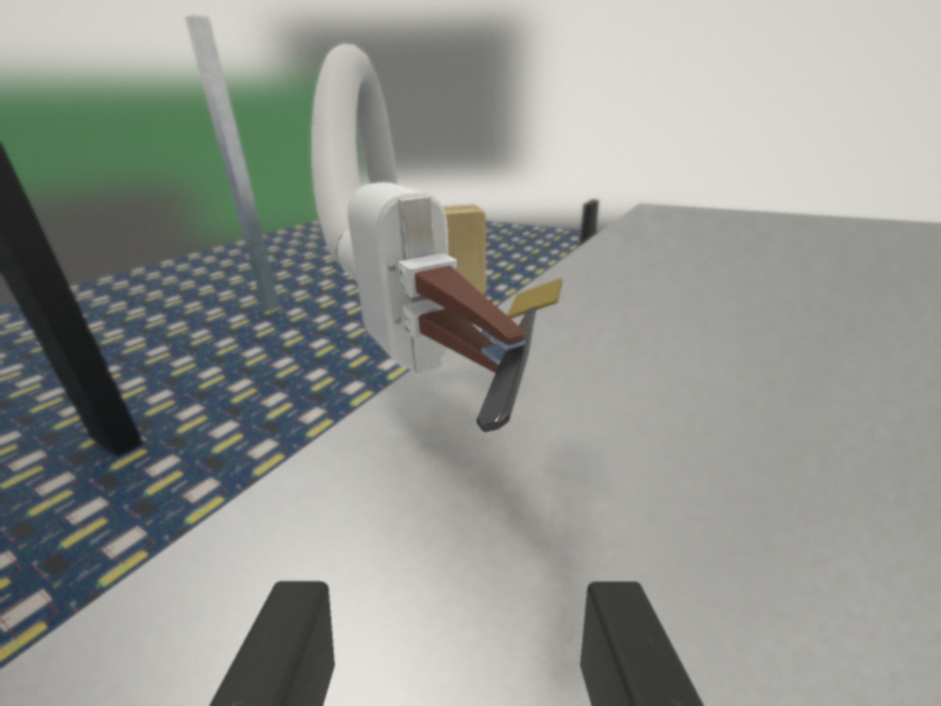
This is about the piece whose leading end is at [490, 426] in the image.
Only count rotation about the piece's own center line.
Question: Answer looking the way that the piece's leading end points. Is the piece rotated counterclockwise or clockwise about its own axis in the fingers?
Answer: Clockwise
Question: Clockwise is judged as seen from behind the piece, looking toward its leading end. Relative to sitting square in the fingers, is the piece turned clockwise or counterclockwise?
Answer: Clockwise
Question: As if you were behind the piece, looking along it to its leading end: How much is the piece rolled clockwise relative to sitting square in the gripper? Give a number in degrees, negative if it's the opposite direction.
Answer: 24.0
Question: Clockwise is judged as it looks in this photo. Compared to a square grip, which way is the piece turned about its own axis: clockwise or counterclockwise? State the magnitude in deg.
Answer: 24.0° counterclockwise
